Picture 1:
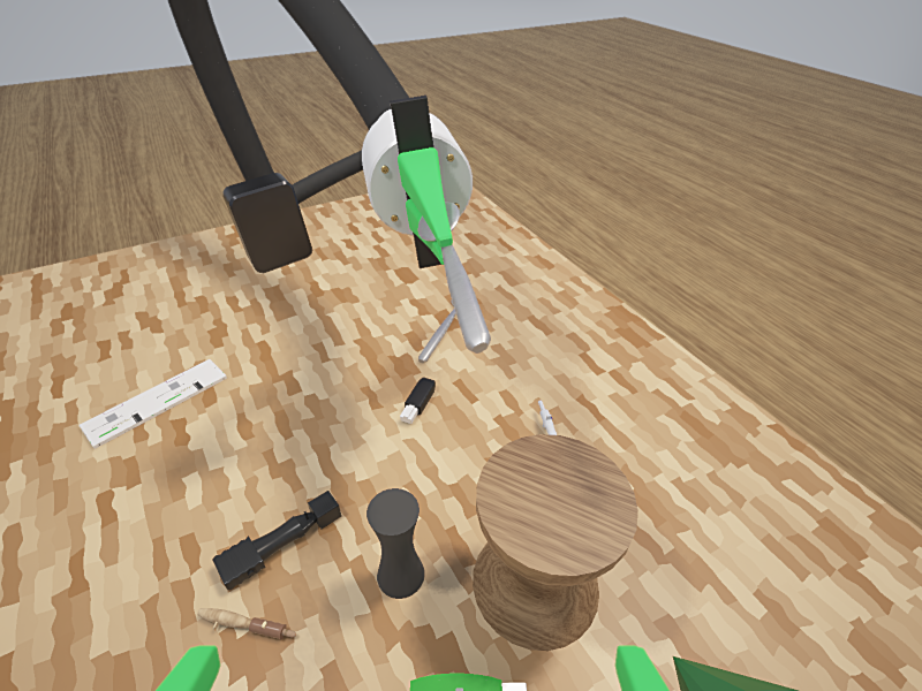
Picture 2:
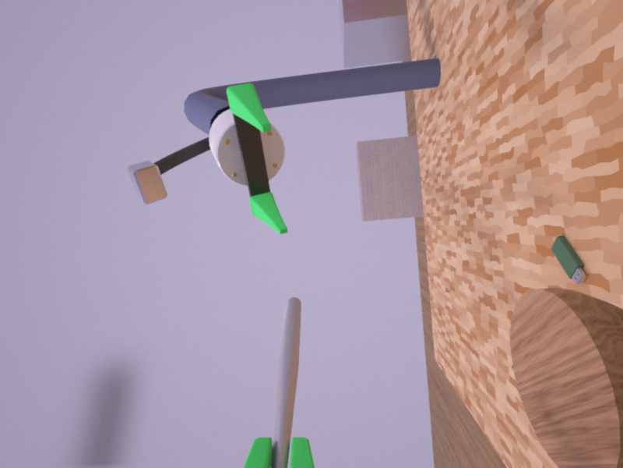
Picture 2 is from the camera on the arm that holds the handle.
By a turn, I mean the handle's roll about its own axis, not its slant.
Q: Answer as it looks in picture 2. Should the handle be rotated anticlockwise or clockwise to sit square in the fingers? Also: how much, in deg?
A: 23° anticlockwise

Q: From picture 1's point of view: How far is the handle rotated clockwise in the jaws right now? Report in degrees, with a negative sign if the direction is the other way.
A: -23

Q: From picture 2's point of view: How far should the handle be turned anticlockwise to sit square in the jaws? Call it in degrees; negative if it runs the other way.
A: +23

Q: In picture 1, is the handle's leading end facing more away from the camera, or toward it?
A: toward
